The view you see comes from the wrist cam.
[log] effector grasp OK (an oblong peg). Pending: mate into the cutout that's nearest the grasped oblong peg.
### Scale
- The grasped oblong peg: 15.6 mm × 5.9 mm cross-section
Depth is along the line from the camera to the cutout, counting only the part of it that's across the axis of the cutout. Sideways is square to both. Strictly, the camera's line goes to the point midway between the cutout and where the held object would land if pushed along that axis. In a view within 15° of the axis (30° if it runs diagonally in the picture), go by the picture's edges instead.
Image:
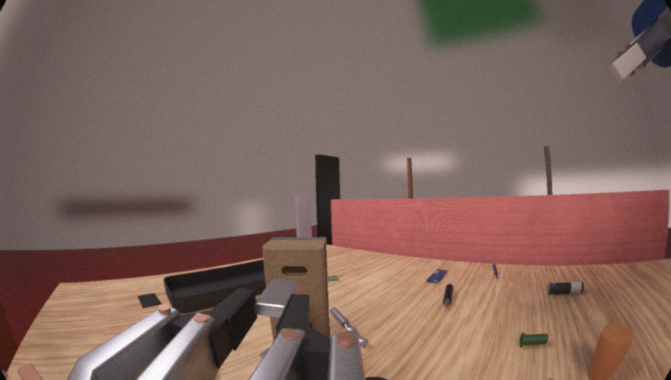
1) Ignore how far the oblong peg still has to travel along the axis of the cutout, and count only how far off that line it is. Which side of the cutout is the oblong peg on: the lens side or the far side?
the lens side
